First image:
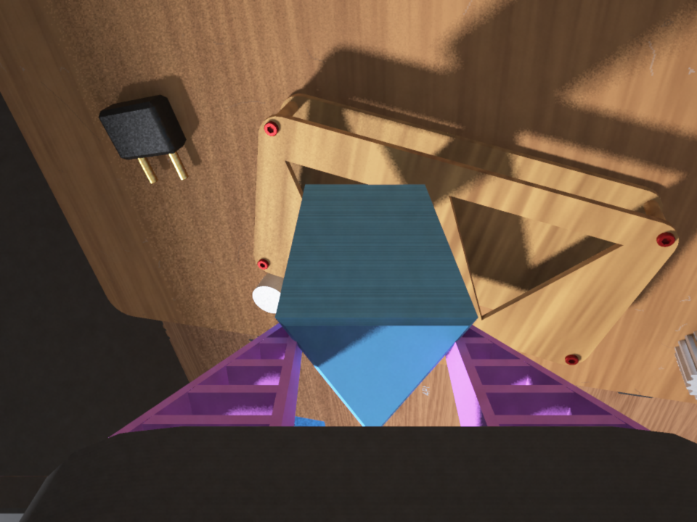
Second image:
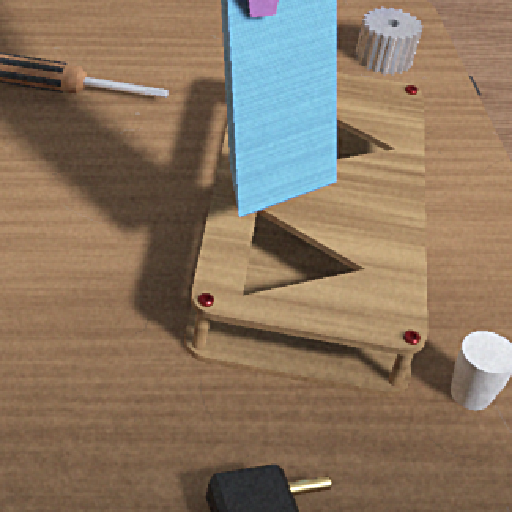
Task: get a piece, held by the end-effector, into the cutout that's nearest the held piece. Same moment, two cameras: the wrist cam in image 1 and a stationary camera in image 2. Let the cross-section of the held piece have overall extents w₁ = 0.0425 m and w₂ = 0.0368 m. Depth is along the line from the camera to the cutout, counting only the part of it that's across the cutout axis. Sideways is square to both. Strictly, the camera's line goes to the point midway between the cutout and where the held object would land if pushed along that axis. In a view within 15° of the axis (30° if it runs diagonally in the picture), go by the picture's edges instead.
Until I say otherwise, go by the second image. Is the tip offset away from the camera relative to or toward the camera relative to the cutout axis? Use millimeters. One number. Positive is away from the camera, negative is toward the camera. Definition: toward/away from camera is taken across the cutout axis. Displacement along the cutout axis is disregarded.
13.4
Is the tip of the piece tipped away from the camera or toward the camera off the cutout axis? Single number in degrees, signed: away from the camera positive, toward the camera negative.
-13
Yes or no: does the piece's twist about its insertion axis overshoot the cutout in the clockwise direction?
No
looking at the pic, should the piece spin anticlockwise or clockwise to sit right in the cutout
clockwise
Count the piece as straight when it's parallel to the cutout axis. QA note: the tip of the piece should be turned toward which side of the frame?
Left
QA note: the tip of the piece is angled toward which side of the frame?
Right
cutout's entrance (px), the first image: [336, 205]
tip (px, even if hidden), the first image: [364, 214]
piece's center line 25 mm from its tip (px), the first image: [366, 246]
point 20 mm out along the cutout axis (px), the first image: [322, 232]
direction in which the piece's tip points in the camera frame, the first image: [0.00, -0.49, 0.87]
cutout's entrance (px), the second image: [288, 255]
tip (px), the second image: [268, 190]
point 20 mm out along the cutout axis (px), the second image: [298, 215]
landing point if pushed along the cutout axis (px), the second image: [261, 225]
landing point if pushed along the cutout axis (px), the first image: [374, 191]
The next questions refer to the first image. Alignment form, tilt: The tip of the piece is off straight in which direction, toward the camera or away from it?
The tip is off straight by 14° away from the camera.
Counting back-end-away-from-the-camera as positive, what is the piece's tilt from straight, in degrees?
-14 degrees
